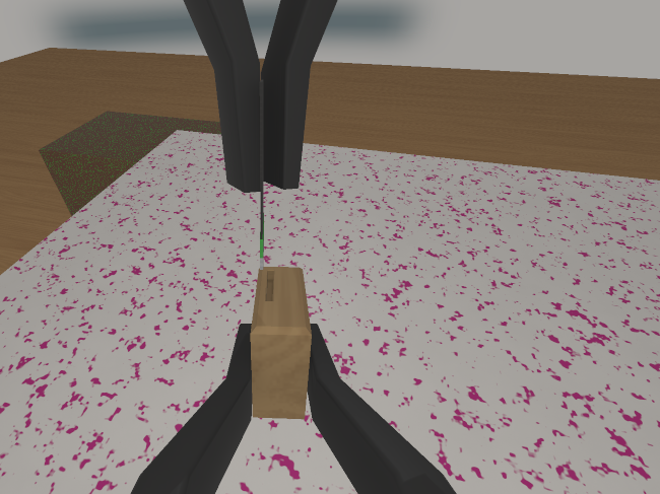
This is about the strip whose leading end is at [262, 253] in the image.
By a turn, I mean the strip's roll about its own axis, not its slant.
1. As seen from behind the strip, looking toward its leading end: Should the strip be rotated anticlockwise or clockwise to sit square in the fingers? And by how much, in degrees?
23 degrees anticlockwise

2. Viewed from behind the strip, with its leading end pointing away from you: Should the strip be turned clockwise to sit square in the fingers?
no

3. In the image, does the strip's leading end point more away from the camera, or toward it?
away

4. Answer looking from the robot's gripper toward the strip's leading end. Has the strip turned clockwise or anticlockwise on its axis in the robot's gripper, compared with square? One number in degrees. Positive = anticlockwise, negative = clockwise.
-23
